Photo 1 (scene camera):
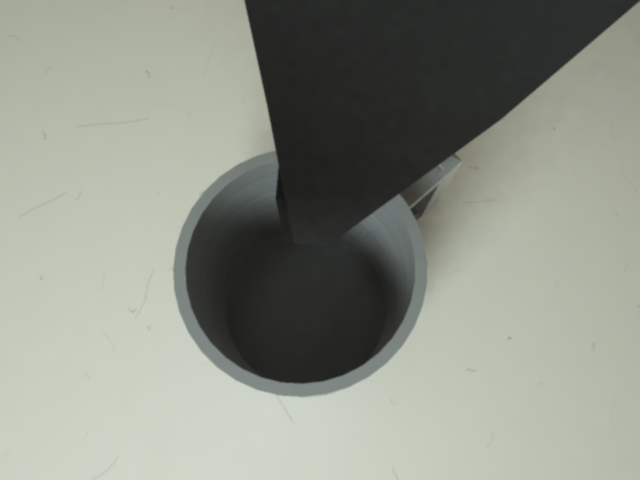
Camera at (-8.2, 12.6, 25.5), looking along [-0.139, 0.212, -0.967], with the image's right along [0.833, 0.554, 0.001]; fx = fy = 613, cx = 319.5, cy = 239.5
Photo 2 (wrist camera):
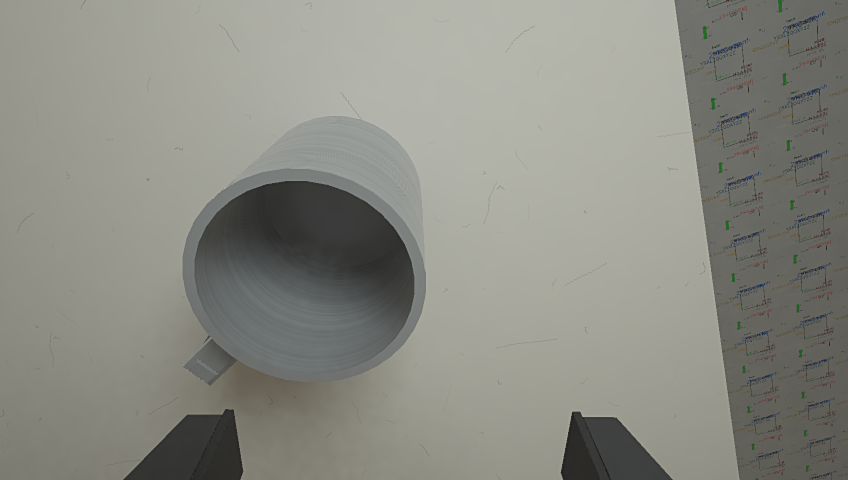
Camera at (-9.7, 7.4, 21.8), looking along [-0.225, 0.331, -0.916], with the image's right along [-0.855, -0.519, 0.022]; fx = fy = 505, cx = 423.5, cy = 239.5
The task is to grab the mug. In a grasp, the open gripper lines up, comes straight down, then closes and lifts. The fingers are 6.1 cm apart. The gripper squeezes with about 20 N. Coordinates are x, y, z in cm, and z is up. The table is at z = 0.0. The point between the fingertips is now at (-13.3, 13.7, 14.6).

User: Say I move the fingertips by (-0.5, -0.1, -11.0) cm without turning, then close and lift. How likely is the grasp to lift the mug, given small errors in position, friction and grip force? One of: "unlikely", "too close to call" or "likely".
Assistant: likely

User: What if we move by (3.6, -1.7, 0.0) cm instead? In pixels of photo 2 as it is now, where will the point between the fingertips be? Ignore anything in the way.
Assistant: (262, 284)

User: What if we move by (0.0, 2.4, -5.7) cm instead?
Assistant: (366, 350)

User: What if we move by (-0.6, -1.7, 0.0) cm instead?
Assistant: (479, 390)
